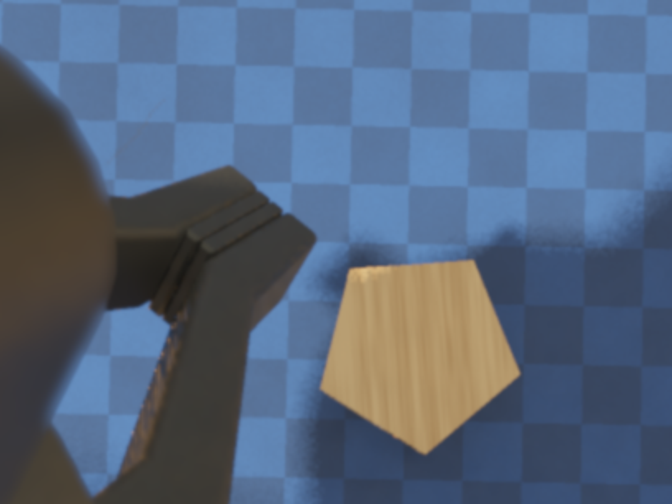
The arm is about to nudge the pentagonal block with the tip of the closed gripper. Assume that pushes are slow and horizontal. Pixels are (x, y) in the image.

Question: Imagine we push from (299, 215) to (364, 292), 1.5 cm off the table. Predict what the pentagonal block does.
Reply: It slides along with almost no turn.
